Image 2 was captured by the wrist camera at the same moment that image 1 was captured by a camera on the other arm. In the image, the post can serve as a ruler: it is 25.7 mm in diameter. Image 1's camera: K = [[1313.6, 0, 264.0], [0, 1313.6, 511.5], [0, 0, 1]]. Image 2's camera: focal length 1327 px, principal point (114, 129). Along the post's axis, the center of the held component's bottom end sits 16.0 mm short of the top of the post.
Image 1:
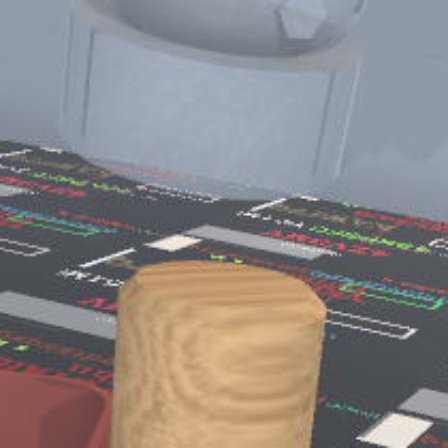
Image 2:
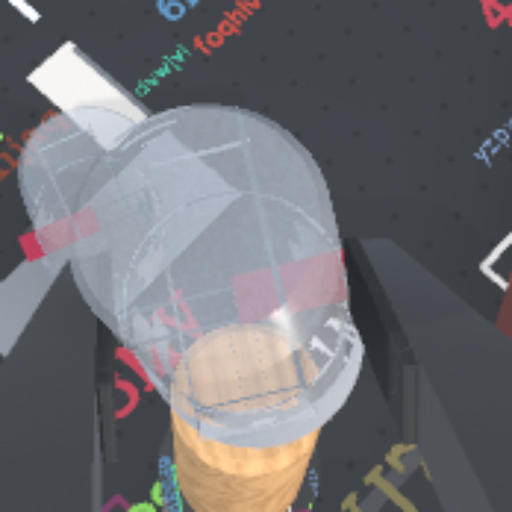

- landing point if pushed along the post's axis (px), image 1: (190, 281)
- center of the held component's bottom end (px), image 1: (200, 146)
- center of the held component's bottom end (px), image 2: (255, 342)
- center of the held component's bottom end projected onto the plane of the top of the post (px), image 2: (252, 369)
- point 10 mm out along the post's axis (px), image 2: (249, 378)
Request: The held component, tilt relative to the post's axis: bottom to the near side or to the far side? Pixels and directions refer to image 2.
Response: far side
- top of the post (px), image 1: (224, 283)
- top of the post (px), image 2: (247, 394)
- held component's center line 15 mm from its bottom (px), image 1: (219, 15)
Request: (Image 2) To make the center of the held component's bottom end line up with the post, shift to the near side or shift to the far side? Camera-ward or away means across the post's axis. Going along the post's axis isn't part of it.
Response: near side
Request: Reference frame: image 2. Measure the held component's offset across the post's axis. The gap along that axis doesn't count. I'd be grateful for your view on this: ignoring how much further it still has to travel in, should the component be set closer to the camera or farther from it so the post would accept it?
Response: closer
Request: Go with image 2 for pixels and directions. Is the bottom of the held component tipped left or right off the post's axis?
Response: right
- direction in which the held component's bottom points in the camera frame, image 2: [0.23, 0.41, 0.88]
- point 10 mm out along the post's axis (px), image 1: (231, 201)
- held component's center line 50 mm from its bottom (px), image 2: (199, 229)
